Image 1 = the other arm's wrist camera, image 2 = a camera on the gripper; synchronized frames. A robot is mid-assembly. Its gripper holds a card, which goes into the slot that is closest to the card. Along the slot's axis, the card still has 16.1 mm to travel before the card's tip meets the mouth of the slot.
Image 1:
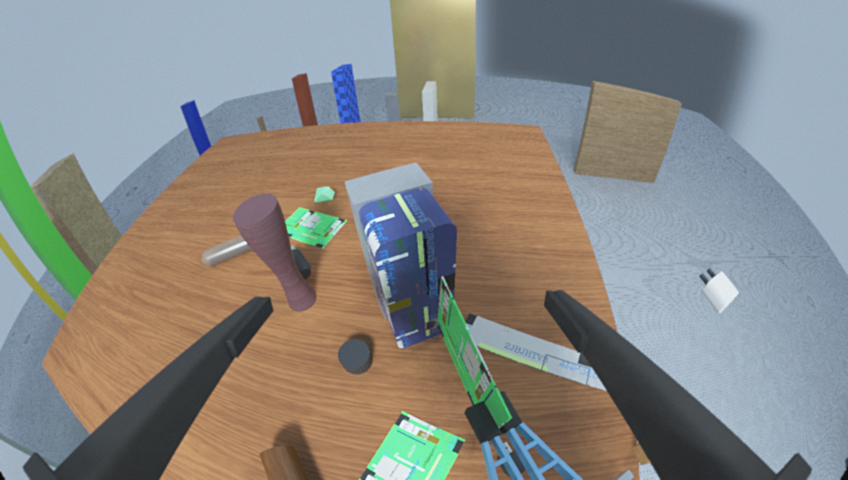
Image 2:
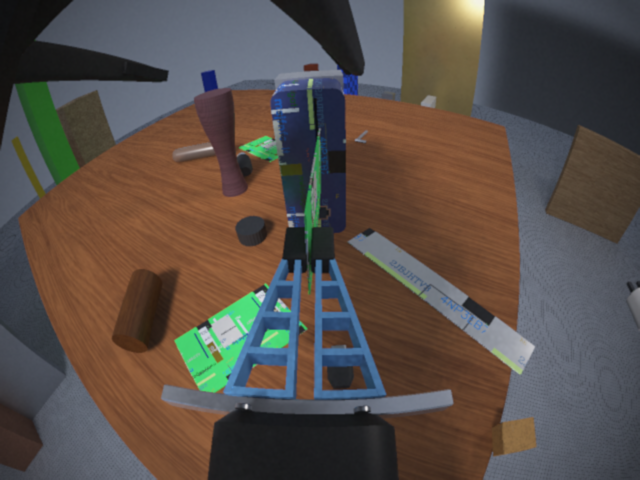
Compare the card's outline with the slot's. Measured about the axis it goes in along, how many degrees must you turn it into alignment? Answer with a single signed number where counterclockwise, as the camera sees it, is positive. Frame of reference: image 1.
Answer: +3 degrees

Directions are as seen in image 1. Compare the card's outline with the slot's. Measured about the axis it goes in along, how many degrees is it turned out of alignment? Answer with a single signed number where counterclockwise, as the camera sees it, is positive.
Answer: -3 degrees

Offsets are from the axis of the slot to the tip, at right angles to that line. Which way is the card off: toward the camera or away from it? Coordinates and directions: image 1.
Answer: Away from the camera, 15 mm.

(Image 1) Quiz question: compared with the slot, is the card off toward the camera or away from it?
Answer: Away from it

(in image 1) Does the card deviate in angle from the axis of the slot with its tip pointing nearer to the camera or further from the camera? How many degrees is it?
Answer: 0 degrees
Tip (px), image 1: (439, 302)
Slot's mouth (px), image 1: (427, 270)
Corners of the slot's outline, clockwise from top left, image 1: (423, 239), (426, 238), (430, 294), (427, 295)
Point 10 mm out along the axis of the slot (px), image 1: (433, 281)
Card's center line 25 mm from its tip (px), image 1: (454, 335)
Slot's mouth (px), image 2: (317, 135)
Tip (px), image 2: (319, 164)
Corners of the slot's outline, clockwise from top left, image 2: (313, 98), (316, 98), (320, 168), (317, 169)
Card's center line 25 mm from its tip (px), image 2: (317, 185)
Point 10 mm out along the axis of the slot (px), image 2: (317, 140)
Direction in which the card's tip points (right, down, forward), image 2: [0.06, -0.70, 0.71]
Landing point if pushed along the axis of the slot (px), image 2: (319, 154)
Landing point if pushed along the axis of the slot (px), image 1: (429, 284)
